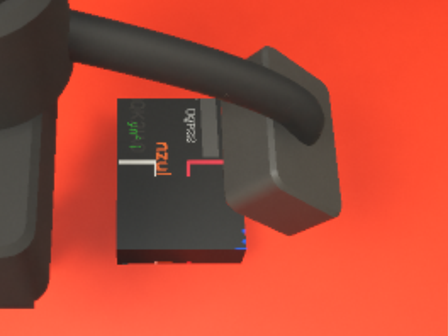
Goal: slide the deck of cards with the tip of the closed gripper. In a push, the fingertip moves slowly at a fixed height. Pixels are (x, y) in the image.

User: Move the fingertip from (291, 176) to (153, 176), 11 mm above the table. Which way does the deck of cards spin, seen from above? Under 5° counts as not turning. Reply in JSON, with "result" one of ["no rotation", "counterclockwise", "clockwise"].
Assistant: {"result": "no rotation"}
